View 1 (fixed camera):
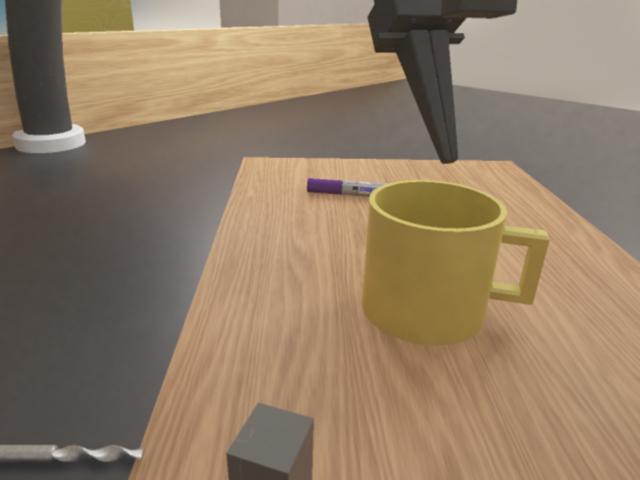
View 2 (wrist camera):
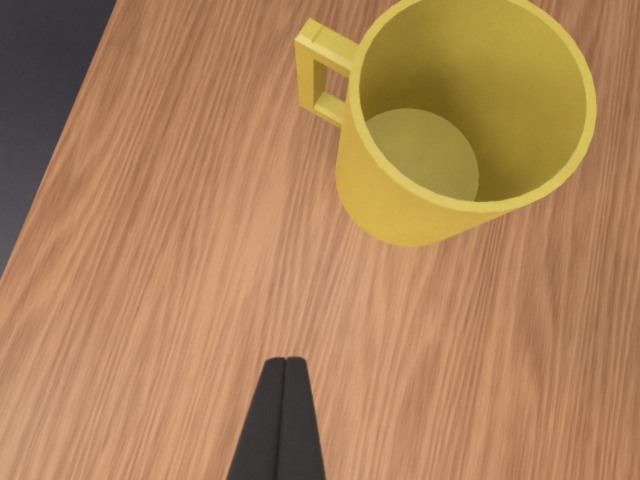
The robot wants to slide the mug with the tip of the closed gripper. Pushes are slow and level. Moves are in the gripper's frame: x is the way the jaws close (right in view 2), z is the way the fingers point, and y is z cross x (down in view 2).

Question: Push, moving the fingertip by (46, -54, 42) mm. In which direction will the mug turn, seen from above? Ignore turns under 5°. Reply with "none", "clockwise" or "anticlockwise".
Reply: none
